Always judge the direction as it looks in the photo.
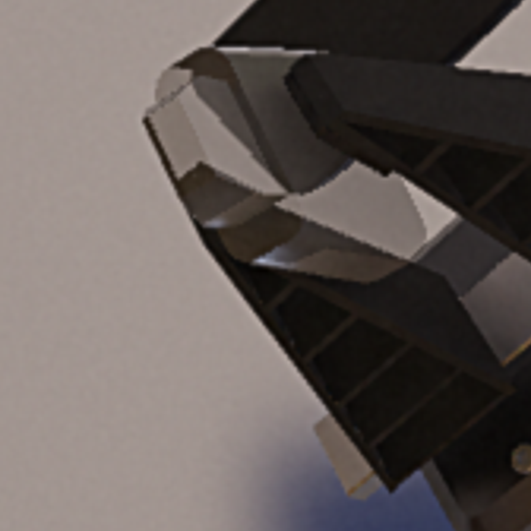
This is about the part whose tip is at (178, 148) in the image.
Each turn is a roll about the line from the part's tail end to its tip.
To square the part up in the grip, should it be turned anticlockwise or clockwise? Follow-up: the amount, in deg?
13 deg anticlockwise
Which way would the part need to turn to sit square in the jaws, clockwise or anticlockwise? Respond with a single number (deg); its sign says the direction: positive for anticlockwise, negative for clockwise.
+13
